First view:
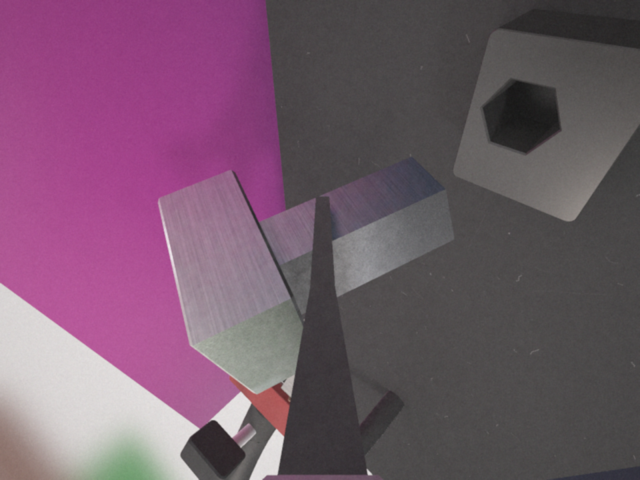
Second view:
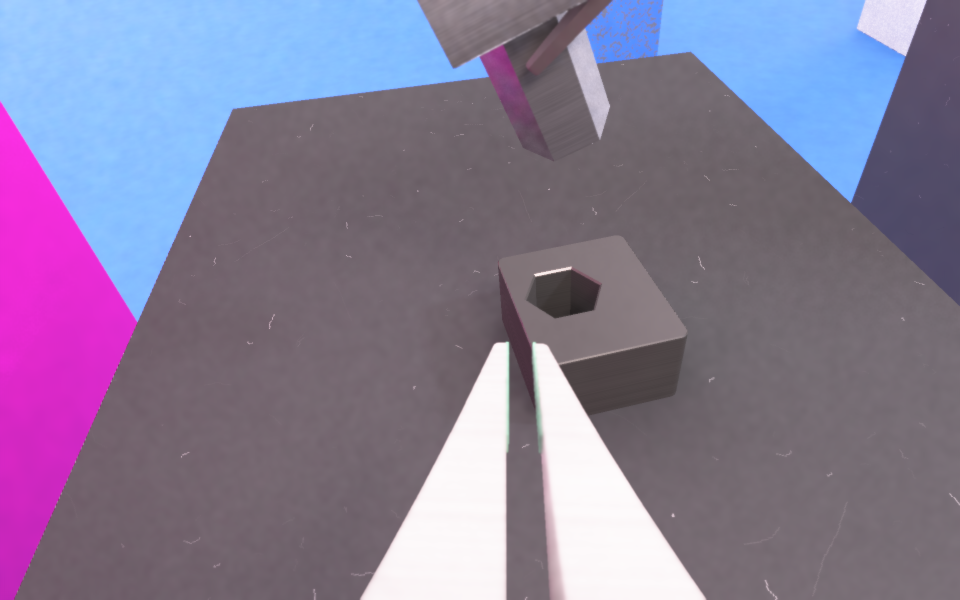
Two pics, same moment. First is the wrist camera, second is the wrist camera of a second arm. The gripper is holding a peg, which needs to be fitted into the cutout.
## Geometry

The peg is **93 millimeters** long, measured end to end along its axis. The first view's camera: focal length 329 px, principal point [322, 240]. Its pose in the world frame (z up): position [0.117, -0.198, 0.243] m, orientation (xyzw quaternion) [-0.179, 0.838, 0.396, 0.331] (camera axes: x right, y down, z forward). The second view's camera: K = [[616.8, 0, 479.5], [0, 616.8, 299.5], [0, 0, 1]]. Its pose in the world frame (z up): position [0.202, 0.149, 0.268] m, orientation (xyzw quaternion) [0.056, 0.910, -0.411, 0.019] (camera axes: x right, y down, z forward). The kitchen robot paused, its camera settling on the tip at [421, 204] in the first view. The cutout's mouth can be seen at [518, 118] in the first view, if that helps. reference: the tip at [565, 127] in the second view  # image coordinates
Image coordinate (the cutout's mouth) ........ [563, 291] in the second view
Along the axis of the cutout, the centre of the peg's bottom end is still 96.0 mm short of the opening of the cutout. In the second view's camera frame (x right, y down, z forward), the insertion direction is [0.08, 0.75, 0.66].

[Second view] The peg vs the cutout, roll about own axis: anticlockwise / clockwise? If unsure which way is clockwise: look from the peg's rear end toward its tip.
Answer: clockwise

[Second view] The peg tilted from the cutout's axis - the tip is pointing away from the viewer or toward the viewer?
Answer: away

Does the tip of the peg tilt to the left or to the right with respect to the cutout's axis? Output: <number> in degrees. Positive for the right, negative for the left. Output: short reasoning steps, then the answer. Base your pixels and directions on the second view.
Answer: Tip at [565, 127]
50 mm back along its center line: [526, 28]
If it were straight, that would be at [567, 7]
The difference has a component of 40.0 px to the left
At about 2.61 px/mm, that's 40.0 / 2.61 = 15.3 mm
Its rear end leans asin(15.3 / 50) = 18° that way, so its tip points to the right
Answer: 18

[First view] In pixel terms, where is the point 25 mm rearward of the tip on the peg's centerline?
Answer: [369, 228]

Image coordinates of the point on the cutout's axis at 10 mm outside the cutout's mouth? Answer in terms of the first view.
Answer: [510, 125]

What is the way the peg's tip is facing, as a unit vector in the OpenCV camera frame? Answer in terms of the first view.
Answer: [0.90, -0.41, 0.17]

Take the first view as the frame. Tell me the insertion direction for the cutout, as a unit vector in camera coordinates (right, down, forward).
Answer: [0.70, -0.54, 0.47]

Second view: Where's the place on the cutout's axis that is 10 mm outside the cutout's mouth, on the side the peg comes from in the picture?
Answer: [563, 277]

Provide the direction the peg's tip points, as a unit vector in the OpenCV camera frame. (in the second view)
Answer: [0.40, 0.55, 0.73]

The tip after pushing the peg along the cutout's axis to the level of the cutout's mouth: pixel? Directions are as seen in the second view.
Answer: [563, 291]

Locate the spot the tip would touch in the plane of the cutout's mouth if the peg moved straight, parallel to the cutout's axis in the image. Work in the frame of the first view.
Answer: [518, 118]

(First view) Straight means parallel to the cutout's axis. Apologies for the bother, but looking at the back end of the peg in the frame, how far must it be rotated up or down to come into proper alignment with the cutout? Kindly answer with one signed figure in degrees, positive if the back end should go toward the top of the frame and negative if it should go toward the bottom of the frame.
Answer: +8°
